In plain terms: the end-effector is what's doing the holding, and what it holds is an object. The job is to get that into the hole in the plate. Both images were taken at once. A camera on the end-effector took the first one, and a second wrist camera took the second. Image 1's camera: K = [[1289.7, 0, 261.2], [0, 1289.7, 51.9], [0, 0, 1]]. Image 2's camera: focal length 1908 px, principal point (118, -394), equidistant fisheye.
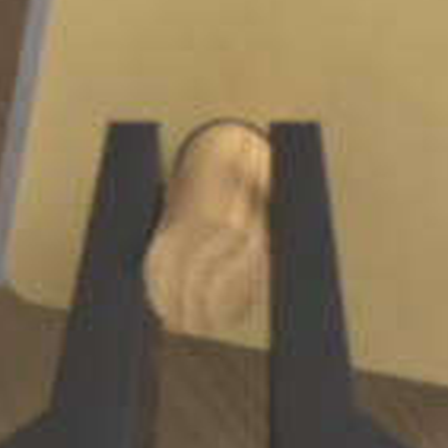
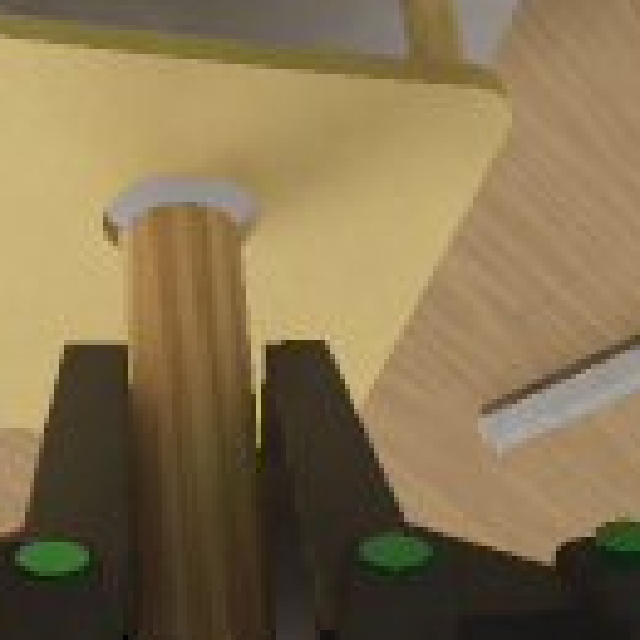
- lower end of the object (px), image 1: (229, 167)
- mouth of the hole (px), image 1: (228, 174)
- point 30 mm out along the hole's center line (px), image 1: (213, 240)
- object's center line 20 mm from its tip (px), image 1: (219, 207)
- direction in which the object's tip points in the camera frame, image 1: [0.03, -0.14, 0.99]
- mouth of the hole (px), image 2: (181, 220)
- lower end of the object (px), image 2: (180, 238)
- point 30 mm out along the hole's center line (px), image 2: (199, 498)
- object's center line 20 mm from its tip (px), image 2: (191, 419)
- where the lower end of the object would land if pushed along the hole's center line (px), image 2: (179, 228)
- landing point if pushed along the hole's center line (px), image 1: (229, 165)
